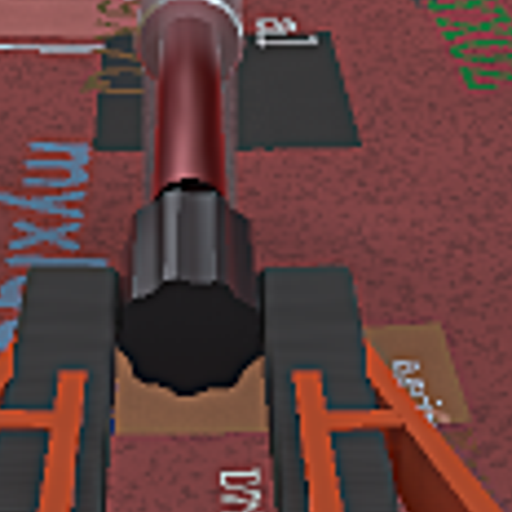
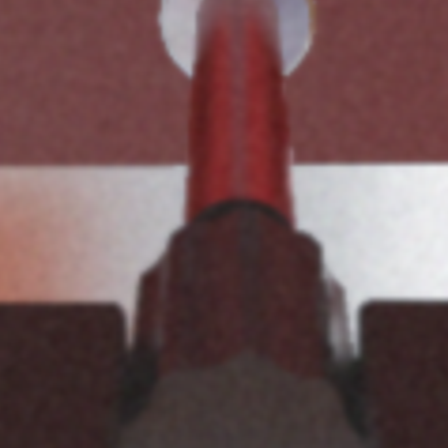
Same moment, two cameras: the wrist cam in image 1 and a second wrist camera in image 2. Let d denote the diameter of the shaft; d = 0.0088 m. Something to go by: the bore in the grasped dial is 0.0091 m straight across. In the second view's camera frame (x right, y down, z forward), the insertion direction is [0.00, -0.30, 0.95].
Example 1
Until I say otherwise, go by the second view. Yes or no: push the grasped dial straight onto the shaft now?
Yes. It's lined up and straight, so push it straight on.
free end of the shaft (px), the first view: (189, 211)
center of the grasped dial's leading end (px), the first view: (189, 245)
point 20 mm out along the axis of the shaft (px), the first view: (190, 299)
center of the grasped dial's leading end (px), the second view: (240, 304)
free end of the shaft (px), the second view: (239, 251)
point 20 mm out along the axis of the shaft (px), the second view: (241, 395)
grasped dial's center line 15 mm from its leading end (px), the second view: (241, 423)
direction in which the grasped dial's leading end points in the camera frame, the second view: [0.00, -0.30, 0.95]
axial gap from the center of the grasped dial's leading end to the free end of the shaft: 8.1 mm
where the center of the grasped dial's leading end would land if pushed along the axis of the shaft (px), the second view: (239, 251)
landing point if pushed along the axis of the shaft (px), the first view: (189, 211)
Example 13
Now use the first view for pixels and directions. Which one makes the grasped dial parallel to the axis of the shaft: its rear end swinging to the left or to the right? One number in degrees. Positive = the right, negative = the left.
0
